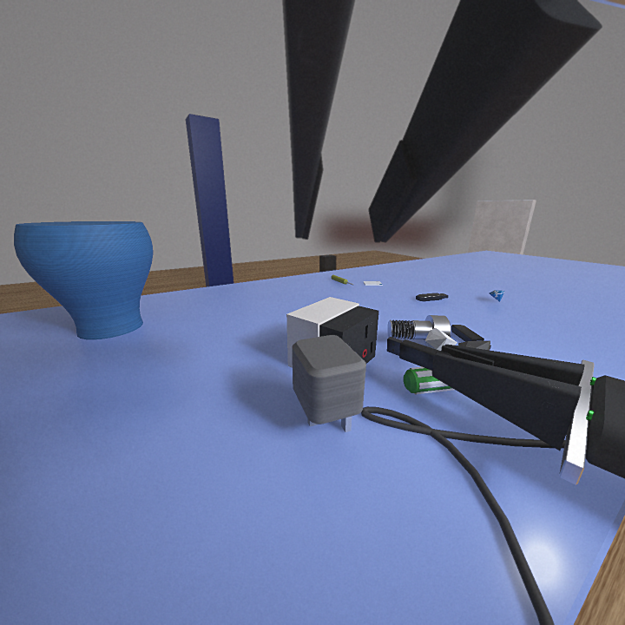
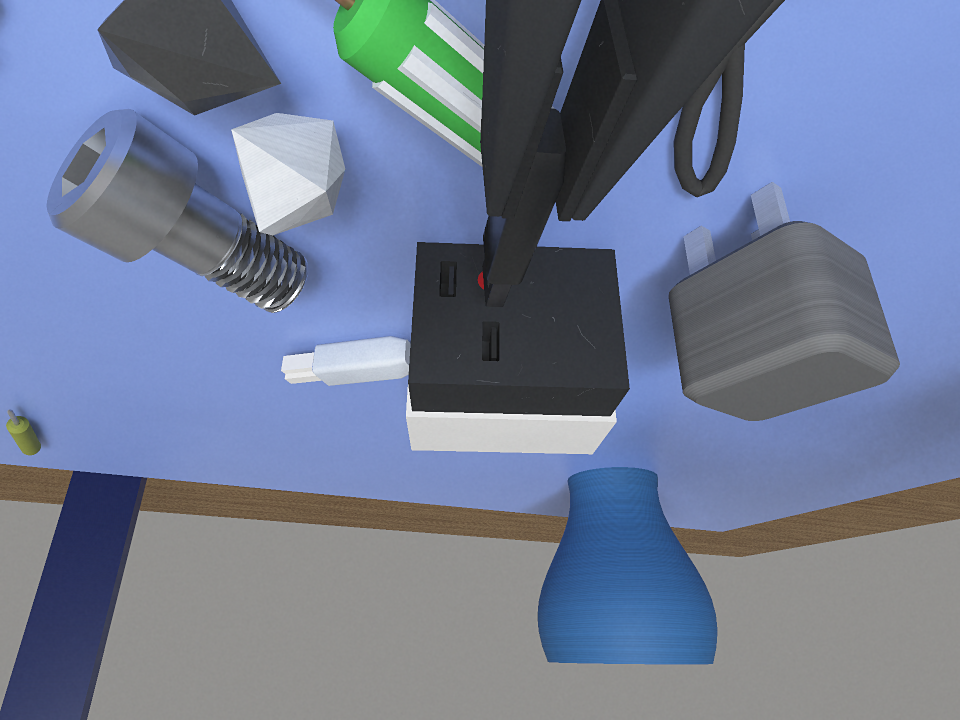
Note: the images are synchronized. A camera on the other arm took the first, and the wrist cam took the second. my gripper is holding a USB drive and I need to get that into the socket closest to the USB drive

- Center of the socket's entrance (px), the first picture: (366, 332)
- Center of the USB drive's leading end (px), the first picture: (388, 343)
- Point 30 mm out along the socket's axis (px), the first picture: (400, 342)
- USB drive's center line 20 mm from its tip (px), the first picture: (411, 352)
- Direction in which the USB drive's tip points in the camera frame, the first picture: [-0.72, -0.22, 0.66]
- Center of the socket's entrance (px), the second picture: (490, 341)
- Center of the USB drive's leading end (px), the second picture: (492, 286)
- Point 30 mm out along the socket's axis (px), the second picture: (499, 281)
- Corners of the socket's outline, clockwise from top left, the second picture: (482, 321), (499, 321), (499, 361), (482, 360)
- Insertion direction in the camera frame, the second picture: [-0.05, 0.43, 0.90]
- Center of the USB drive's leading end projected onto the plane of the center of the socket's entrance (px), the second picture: (487, 325)
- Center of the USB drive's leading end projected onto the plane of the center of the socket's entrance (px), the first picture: (366, 337)
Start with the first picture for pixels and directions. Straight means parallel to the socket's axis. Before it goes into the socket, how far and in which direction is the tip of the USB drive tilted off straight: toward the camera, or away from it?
6° away from the camera
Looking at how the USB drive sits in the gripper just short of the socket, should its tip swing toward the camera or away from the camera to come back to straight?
Its tip should swing 6° toward the camera.
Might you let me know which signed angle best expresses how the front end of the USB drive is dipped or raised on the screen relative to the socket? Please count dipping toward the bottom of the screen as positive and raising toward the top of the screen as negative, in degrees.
-2°
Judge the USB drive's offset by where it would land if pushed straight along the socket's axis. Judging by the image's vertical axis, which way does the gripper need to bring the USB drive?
Up
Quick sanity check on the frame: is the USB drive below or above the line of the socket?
Below
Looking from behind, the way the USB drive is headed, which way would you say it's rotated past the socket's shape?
Counterclockwise.
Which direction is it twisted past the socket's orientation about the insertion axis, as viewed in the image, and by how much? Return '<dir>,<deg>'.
counterclockwise,5
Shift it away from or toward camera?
Toward
